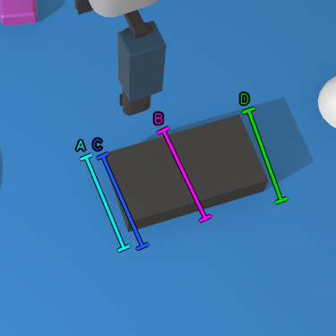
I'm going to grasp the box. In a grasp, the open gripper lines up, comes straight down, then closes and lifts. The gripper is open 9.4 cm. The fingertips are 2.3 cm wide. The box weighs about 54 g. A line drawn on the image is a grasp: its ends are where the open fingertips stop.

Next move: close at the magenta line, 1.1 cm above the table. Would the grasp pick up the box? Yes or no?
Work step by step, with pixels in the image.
Open fingertips: (163, 130) and (205, 218)
Way in: clear.
The fingers overlap it by 1.2 cm from their tips.
Width at the pads: 7.0 cm
Once gripped, the pads press on it head-on.
Weight: about 54 g
Center of mass: (184, 172), 0.1 cm horizontally from the middle of where it's gripped
The pads can hold that.
Answer: Yes
